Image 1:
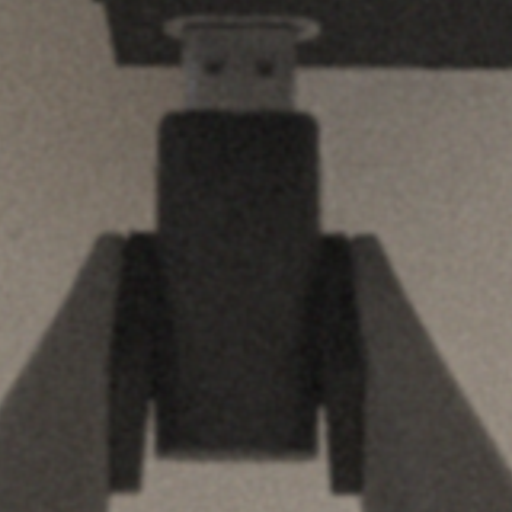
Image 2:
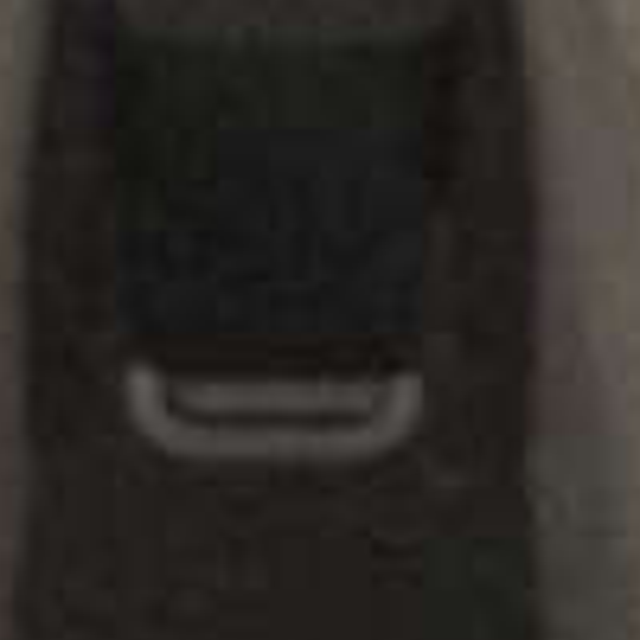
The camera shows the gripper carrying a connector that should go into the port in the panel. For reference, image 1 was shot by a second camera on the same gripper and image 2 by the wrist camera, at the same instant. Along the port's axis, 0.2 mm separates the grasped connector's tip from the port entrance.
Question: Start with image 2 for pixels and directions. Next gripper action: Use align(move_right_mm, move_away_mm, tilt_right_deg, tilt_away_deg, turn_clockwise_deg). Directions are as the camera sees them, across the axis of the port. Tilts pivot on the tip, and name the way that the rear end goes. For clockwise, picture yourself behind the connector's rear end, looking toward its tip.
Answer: align(-0.2, -0.1, 0, 0, 0)
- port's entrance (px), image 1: (242, 28)
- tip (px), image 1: (239, 31)
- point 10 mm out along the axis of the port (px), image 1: (241, 160)
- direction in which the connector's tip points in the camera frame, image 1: [0.00, -0.94, 0.33]
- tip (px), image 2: (280, 387)
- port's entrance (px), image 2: (275, 390)
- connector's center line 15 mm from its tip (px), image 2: (281, 192)
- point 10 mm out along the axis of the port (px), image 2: (276, 264)
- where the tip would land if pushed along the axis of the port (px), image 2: (280, 389)
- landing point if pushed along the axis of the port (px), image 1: (239, 29)
